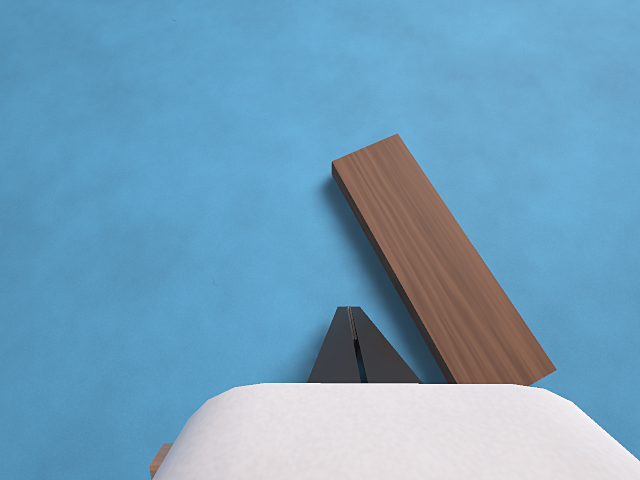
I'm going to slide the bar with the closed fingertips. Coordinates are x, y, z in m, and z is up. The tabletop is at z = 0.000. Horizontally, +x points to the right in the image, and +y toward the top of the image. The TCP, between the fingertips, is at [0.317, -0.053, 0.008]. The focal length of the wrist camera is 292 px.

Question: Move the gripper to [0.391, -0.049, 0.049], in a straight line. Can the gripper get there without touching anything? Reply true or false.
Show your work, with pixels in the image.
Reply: Path of the gripper's tip: [348, 314] to [571, 292]
Height above the table: 0.008 m to 0.049 m
Nothing is in the way.
Answer: true

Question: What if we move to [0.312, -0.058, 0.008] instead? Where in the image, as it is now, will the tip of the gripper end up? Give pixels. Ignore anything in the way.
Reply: [337, 324]

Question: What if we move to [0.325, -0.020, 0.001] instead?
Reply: [361, 253]
